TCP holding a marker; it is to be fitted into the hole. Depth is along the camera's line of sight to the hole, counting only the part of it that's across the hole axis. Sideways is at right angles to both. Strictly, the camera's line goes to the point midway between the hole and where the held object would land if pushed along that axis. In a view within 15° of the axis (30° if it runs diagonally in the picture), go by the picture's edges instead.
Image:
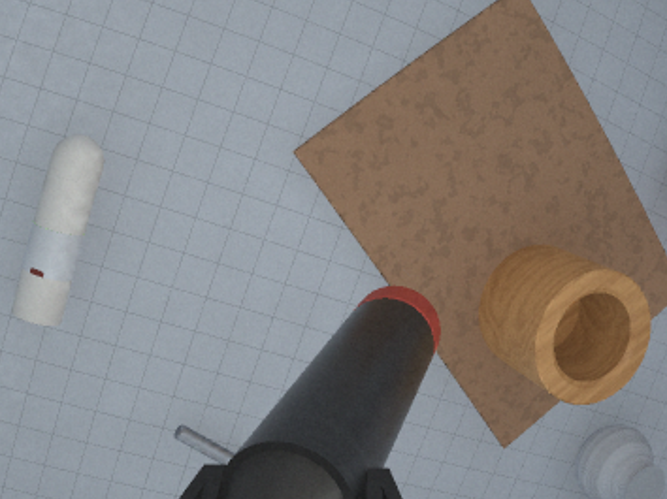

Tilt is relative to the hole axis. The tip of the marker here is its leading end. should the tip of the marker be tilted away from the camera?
no
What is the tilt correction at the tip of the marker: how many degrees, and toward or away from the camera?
27° toward the camera
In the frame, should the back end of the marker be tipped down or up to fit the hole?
up
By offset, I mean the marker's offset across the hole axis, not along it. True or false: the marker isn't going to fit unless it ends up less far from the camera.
False
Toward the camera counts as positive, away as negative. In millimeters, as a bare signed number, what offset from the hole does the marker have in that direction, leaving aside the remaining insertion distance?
50
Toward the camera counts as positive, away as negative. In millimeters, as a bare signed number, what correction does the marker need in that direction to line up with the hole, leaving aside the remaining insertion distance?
-50
